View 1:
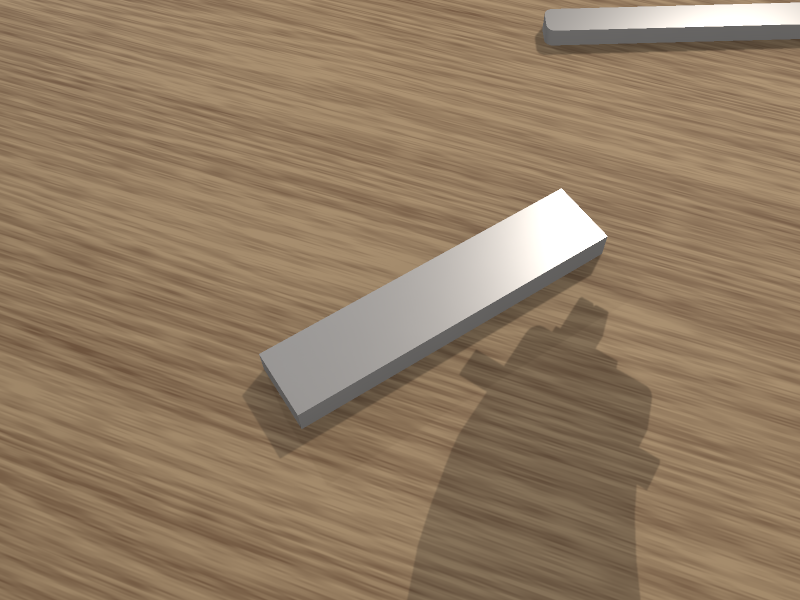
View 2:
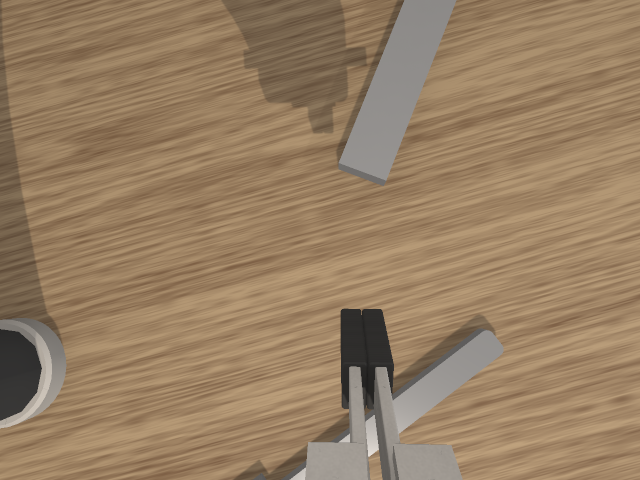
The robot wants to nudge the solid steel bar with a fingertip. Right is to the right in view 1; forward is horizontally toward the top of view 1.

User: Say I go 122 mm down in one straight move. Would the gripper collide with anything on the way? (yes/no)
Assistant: no
